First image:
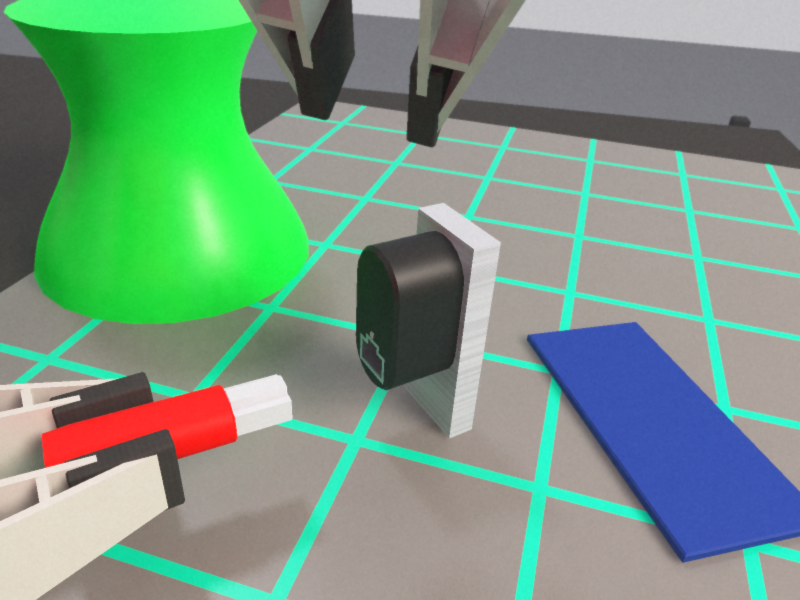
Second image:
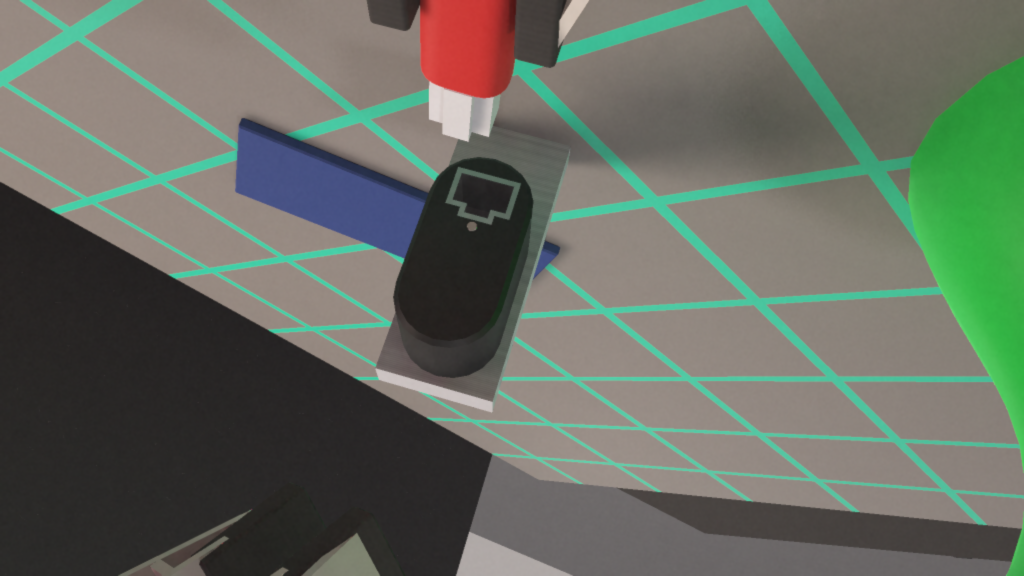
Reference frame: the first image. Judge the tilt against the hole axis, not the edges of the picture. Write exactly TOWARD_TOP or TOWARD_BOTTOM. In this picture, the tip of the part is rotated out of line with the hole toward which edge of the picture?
TOWARD_BOTTOM
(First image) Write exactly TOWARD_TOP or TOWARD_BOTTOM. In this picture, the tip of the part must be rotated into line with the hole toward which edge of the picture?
TOWARD_TOP
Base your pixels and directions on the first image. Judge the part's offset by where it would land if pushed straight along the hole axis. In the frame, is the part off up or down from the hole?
down
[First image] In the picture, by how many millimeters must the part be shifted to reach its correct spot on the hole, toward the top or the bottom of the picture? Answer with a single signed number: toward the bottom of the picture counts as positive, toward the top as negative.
-2.6 mm
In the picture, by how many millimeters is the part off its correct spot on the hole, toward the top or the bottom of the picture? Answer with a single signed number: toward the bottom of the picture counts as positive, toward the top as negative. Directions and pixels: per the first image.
+2.6 mm
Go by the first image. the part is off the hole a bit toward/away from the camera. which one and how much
toward, 2.8 mm
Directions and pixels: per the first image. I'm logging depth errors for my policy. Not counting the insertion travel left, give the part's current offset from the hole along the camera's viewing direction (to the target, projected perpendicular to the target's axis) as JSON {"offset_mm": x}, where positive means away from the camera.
{"offset_mm": -2.8}
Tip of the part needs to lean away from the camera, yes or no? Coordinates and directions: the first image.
Yes
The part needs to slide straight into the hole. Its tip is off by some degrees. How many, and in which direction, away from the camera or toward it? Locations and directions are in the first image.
3 degrees, toward the camera.
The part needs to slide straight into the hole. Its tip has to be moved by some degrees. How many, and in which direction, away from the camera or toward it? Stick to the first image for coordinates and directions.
3 degrees, away from the camera.
